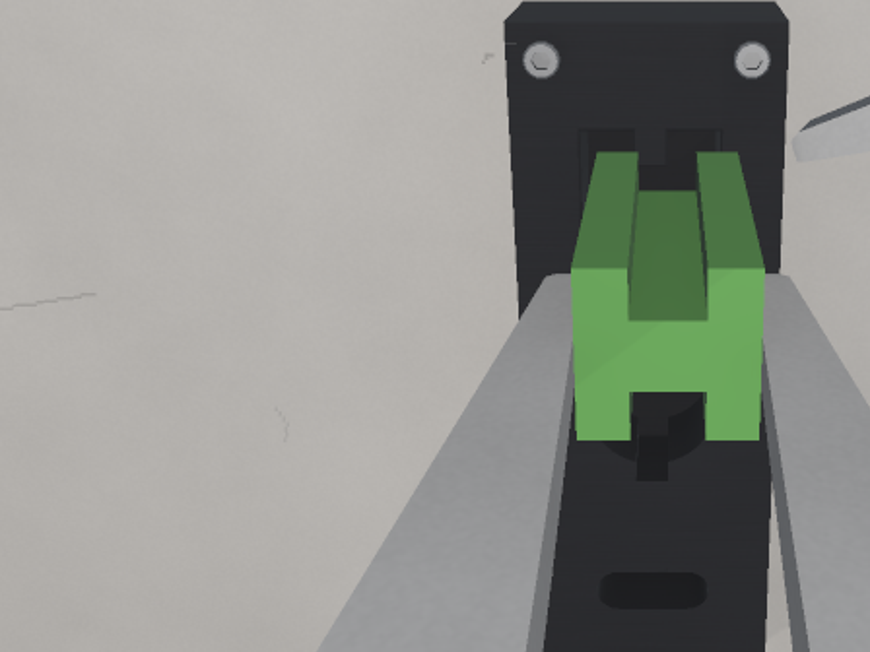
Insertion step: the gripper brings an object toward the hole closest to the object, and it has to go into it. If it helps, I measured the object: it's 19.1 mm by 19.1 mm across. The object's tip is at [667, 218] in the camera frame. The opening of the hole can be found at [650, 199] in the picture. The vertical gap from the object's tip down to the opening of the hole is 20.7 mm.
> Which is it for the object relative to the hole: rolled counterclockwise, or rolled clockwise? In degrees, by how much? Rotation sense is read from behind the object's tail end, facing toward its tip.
0.0 degrees

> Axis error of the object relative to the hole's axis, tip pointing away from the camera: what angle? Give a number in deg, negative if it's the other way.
-0.1

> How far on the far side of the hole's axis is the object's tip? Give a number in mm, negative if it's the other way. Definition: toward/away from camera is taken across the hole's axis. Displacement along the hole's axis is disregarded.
-3.5

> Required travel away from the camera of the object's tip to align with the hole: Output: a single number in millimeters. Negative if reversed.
3.5
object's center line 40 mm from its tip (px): [667, 334]
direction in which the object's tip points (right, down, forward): [0.00, -0.37, 0.93]
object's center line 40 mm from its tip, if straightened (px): [667, 334]
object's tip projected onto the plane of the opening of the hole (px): [667, 178]
